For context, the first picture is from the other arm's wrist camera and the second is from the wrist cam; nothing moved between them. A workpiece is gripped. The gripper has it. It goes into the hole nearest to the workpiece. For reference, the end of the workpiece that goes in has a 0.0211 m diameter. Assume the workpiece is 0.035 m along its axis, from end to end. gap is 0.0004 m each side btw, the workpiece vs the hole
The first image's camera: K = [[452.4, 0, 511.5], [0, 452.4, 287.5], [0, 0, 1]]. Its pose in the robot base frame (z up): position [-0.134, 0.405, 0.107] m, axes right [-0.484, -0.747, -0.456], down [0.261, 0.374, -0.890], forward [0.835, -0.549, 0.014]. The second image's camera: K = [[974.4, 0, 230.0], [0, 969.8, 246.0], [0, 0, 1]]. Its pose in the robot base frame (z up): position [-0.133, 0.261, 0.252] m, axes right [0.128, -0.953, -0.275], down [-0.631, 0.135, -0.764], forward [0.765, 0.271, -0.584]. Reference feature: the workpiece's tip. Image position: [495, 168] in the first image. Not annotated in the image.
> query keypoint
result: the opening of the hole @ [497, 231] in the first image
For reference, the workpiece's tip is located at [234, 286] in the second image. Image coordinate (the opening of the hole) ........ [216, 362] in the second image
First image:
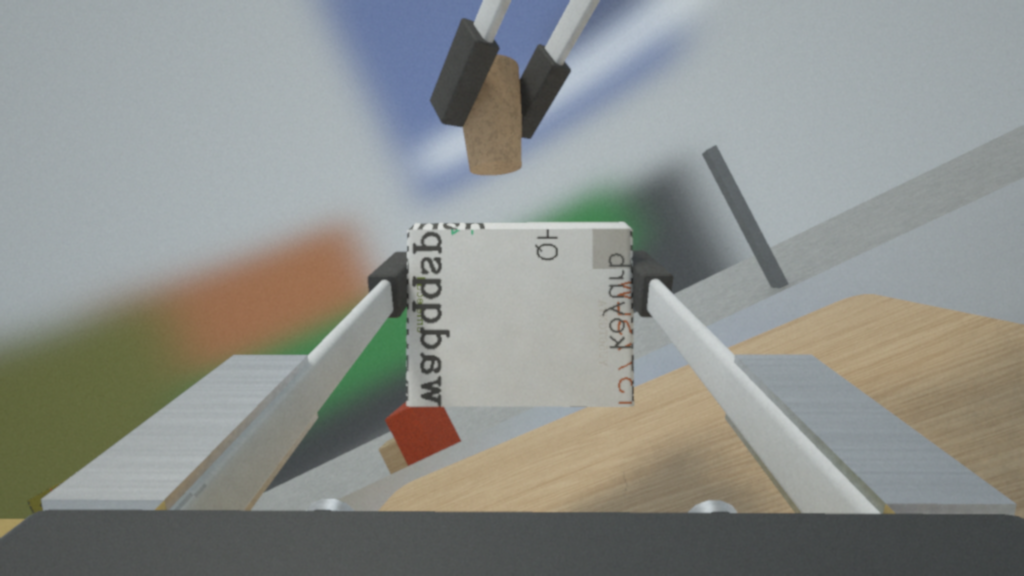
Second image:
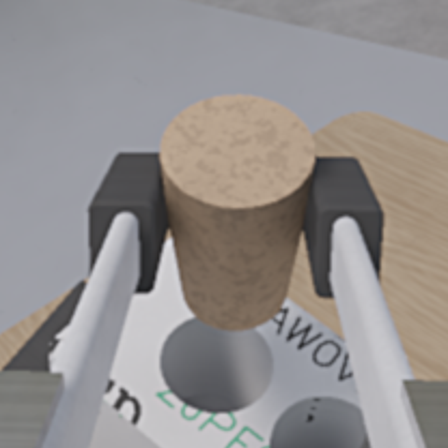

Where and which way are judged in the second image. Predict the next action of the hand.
Tilt the workpiece's rear end 5.2 deg right, pivoting on its tip. Shift the workpiece 0.8 mm left and 2.6 mm to the near side. Then push it straight in.
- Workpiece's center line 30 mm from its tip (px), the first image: [488, 83]
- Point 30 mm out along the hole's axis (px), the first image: [497, 145]
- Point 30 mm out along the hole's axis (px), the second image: [232, 273]
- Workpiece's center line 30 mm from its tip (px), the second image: [237, 169]
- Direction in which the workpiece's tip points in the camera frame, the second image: [-0.01, 0.61, 0.79]
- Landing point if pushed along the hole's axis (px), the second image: [222, 351]
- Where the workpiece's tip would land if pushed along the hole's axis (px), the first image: [495, 232]
